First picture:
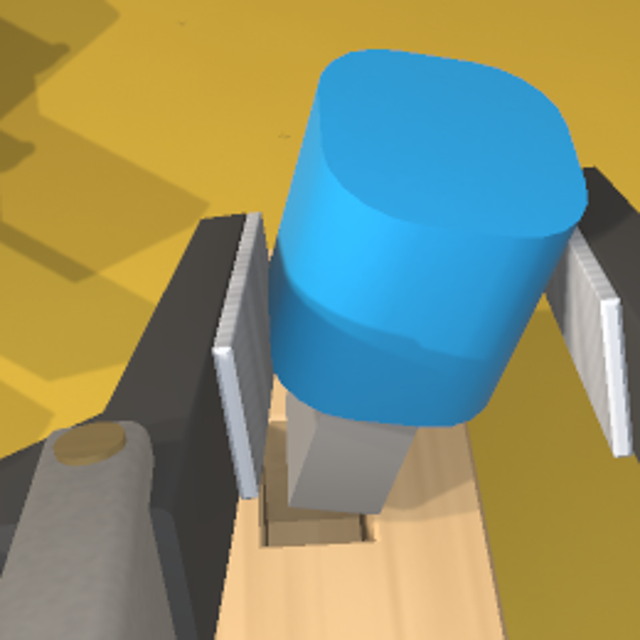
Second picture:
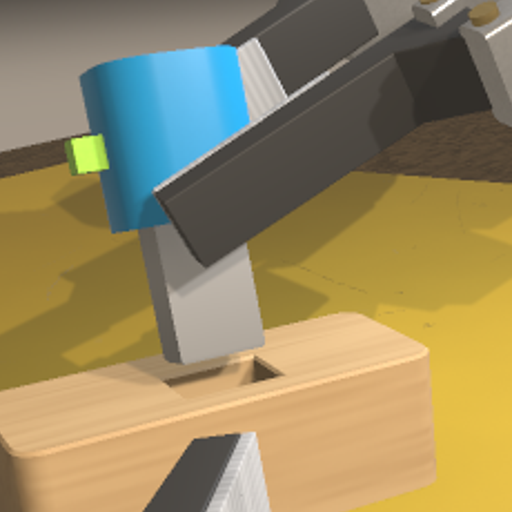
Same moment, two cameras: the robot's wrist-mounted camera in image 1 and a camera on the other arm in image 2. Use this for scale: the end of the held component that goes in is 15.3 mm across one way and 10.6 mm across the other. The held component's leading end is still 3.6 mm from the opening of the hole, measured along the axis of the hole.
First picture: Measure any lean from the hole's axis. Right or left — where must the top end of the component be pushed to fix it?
It must be pushed to the left.
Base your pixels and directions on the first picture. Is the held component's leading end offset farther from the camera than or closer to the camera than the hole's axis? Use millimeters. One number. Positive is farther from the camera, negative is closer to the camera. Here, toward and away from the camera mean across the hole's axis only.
+0.1
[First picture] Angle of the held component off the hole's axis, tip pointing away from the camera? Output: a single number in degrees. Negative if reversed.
-0.4
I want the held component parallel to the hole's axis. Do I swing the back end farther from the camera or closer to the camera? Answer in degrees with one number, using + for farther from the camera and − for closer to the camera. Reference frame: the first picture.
-0.4
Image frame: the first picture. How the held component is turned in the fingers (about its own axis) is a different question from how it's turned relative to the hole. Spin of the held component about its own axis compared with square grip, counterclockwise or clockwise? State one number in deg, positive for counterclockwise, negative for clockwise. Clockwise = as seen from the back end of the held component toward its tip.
0.0
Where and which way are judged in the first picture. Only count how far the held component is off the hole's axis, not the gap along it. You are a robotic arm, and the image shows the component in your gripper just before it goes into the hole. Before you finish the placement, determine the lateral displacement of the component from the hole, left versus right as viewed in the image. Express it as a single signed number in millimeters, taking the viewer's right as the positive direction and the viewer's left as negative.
+1.7 mm
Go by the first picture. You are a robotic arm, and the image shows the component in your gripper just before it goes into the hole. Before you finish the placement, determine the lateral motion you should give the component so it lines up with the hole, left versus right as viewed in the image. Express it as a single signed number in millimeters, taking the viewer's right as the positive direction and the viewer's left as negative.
-1.7 mm
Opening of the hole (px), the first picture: (315, 475)
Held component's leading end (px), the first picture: (329, 457)
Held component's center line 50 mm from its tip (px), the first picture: (449, 137)
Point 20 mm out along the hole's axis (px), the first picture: (313, 369)
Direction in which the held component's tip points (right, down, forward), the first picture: [-0.20, 0.74, 0.64]
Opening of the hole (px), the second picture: (221, 376)
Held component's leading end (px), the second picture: (215, 354)
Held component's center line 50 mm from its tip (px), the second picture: (157, 64)
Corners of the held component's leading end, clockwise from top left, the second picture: (167, 361), (244, 344), (263, 346), (184, 364)
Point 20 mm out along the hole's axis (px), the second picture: (207, 265)
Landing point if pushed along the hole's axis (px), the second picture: (217, 373)
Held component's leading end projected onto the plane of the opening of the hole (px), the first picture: (329, 475)
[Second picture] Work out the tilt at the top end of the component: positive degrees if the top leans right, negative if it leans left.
-4.0°
